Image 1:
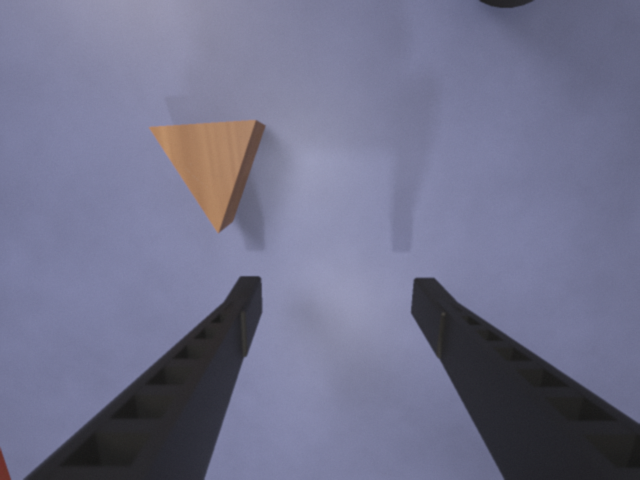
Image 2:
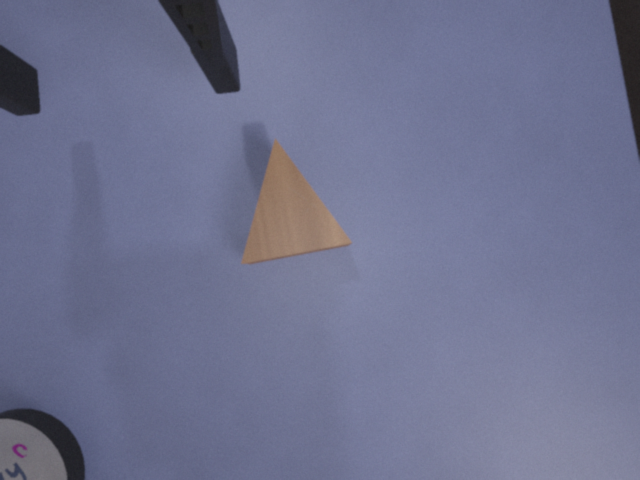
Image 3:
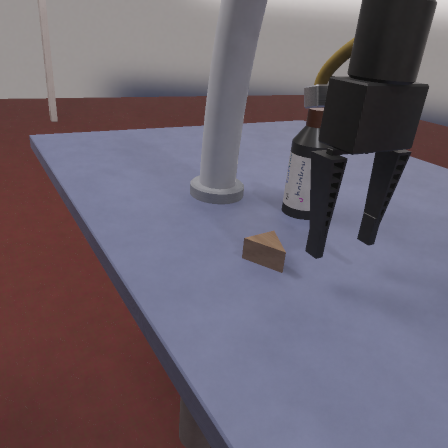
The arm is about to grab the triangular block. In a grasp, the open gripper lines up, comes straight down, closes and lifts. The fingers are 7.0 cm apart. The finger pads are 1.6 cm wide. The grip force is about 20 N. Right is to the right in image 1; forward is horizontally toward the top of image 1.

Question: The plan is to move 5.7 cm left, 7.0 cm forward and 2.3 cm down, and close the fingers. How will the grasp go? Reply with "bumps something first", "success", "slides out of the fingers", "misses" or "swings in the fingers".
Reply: success
